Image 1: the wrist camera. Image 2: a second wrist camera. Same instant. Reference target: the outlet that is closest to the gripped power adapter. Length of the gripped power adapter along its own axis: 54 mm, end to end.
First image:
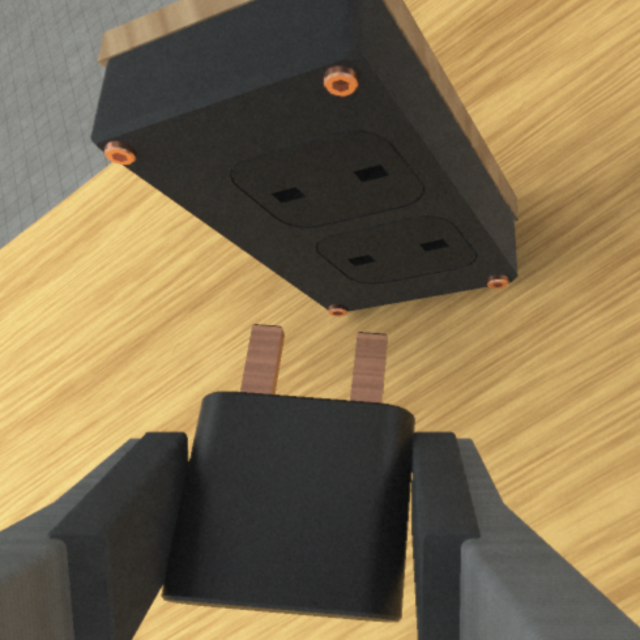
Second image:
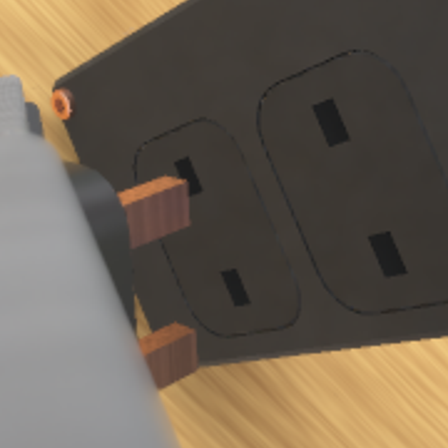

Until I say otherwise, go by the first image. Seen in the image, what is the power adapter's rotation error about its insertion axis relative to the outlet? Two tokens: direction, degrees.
clockwise 25.4
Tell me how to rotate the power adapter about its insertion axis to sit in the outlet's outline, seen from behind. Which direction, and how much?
Counterclockwise, 25.4 degrees
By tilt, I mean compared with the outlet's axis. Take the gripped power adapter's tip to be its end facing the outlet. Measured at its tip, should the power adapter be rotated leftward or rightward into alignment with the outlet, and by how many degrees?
Leftward, 4.2°
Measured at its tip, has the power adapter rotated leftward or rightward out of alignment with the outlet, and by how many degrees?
Rightward, 4.2°
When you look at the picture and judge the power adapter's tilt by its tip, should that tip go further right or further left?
The tip should go further left.
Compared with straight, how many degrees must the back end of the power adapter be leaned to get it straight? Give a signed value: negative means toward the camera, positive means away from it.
+2.4°
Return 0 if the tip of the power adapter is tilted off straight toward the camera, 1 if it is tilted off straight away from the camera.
1
